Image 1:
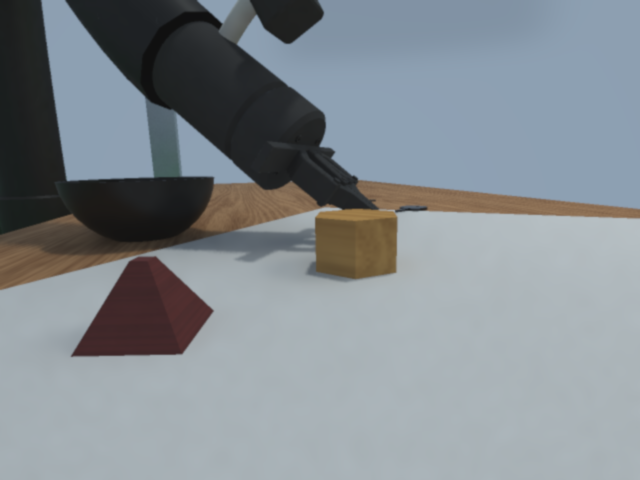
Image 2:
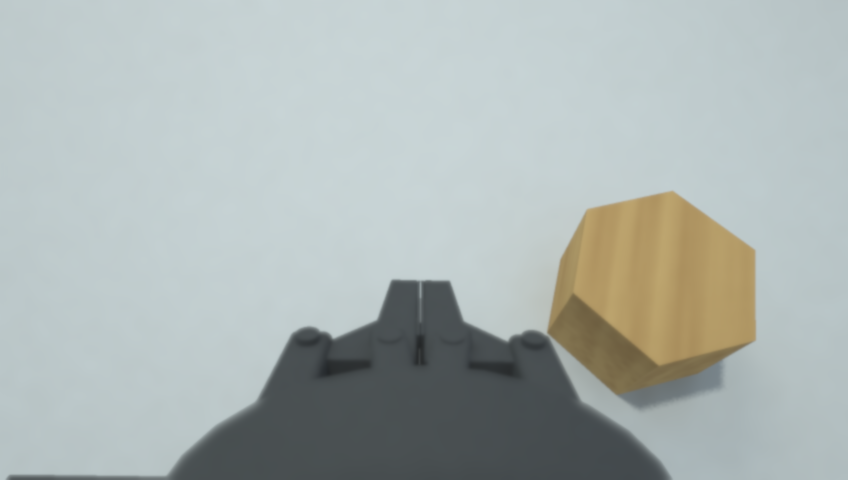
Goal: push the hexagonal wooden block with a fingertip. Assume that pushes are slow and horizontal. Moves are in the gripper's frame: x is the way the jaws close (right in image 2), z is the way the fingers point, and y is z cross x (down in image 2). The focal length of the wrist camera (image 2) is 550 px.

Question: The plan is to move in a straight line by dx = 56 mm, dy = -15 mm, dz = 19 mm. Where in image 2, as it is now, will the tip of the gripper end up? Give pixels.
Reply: (636, 218)

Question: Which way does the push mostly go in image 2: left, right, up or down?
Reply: right

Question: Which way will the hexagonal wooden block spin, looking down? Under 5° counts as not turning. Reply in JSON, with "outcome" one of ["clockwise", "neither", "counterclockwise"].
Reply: {"outcome": "clockwise"}

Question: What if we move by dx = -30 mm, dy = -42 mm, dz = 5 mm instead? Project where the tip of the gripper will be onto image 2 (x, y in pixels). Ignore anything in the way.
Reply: (283, 122)

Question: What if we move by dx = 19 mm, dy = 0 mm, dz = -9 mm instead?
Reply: (505, 325)

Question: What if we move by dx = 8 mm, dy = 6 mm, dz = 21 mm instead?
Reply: (450, 283)
